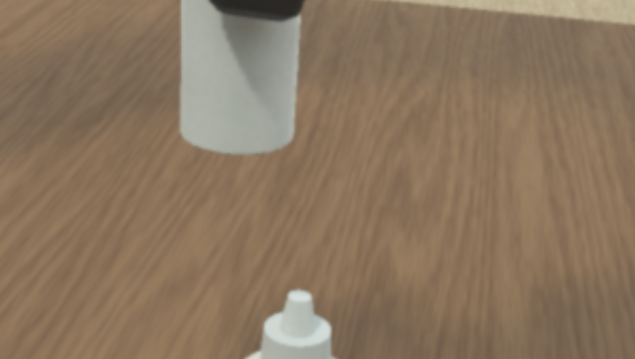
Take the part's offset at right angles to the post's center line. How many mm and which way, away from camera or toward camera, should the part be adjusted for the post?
5 mm away from the camera.
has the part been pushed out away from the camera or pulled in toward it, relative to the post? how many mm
pulled in toward the camera, 5 mm
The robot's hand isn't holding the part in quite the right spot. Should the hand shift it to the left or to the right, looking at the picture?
It should shift it to the right.
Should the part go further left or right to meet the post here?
right
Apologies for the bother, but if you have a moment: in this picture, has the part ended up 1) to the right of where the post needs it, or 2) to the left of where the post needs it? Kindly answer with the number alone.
2
